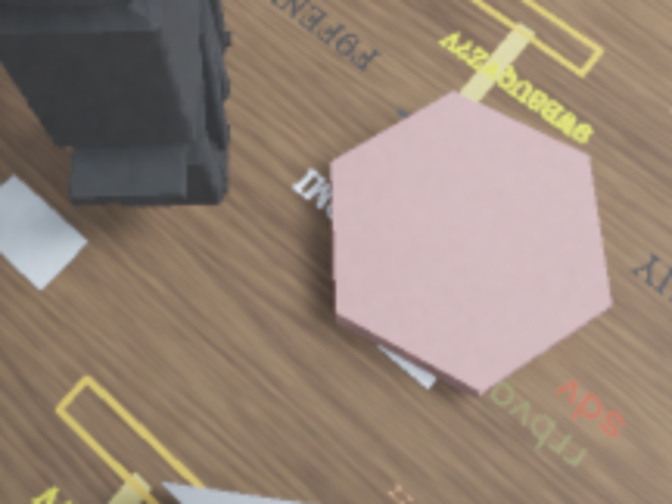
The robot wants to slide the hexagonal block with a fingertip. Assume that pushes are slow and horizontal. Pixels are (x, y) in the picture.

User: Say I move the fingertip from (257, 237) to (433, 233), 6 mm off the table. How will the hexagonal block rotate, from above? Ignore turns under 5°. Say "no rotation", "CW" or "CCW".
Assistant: no rotation
